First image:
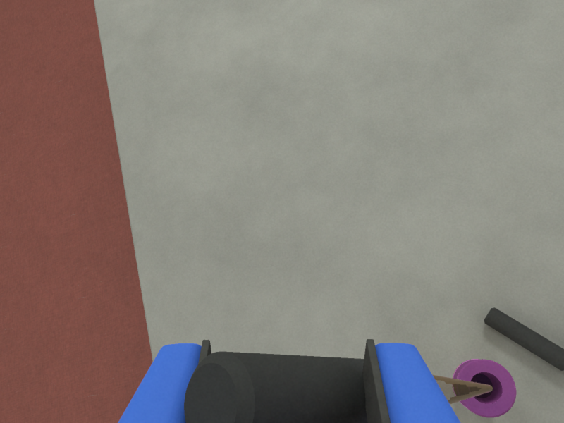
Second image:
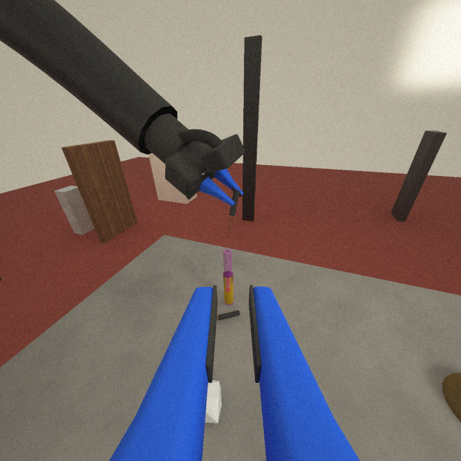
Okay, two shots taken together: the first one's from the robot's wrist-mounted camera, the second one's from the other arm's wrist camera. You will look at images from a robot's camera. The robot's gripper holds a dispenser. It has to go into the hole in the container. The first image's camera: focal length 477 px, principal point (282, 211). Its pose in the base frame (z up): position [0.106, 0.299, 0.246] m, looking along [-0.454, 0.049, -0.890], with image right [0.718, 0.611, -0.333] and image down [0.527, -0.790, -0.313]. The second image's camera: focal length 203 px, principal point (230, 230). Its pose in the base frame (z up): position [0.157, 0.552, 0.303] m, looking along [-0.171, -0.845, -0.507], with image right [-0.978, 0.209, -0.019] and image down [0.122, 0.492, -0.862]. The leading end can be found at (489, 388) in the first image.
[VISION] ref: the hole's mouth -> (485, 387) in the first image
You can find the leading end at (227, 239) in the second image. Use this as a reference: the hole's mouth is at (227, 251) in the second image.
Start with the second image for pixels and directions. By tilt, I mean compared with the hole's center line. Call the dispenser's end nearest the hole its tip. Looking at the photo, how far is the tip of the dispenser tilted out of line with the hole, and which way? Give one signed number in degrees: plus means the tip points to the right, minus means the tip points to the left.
-12°
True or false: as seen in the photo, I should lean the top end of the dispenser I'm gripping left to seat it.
True
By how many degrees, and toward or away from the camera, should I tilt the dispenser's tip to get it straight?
16 degrees, away from the camera.
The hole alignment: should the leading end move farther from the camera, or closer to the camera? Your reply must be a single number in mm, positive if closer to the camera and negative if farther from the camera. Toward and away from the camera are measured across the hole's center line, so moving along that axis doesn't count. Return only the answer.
0.1
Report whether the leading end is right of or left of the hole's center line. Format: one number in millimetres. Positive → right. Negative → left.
0.4
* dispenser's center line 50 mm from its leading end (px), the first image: (355, 395)
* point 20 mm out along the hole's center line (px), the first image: (490, 389)
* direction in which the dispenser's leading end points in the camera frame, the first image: [0.64, 0.25, 0.73]
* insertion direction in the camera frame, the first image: [0.33, 0.31, 0.89]
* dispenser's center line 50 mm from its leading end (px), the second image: (233, 206)
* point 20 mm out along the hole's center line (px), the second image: (226, 240)
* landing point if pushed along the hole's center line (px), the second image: (227, 251)
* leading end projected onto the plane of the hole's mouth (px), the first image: (484, 386)
